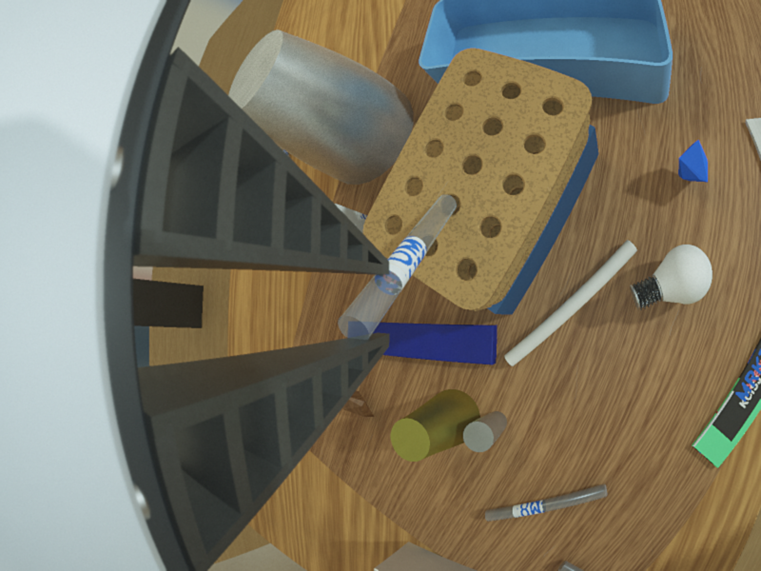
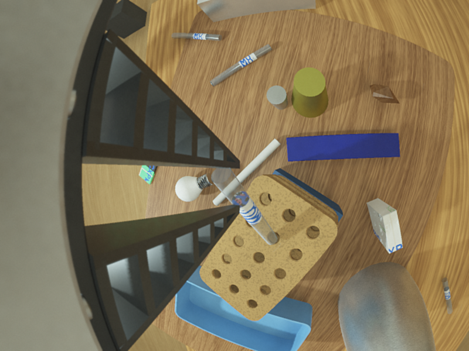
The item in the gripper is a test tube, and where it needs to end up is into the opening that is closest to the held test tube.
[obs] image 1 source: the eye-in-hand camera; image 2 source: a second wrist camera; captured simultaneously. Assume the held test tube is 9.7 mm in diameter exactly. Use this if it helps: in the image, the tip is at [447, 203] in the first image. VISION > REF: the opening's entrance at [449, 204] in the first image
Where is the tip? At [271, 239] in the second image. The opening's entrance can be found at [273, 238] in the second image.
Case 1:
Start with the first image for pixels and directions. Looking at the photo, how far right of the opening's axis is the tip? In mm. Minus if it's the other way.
0.1
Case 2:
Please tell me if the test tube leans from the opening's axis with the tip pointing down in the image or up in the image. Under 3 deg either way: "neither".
Up
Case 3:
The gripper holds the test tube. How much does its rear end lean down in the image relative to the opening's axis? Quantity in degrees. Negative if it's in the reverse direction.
34
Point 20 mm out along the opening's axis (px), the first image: [434, 194]
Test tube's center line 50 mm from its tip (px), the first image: [410, 252]
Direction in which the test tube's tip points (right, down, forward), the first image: [0.43, -0.56, 0.71]
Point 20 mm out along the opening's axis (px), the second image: [265, 245]
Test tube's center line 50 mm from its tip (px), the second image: [252, 214]
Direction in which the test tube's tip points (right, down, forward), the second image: [0.39, 0.56, 0.73]
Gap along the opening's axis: 3.7 mm
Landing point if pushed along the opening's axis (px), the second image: [273, 238]
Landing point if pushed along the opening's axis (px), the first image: [449, 204]
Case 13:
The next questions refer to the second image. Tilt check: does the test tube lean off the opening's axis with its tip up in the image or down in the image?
Down
